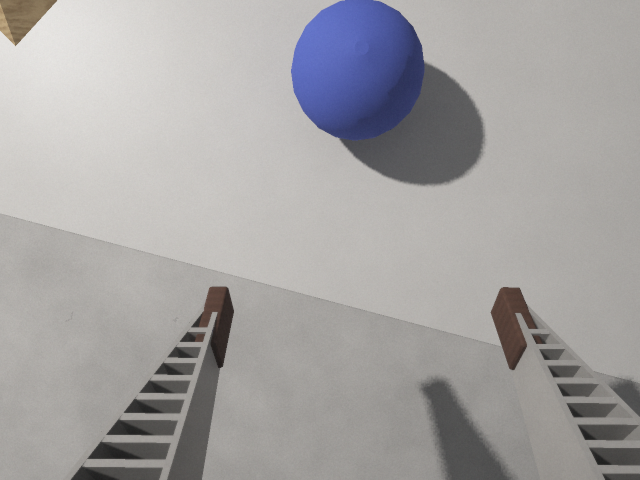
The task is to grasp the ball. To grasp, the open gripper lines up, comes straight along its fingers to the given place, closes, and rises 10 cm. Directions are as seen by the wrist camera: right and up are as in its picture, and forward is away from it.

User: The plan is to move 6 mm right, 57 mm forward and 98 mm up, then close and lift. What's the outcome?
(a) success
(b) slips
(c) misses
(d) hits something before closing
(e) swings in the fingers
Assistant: a

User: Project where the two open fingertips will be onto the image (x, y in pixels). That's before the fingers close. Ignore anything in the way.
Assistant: [271, 66] and [457, 64]
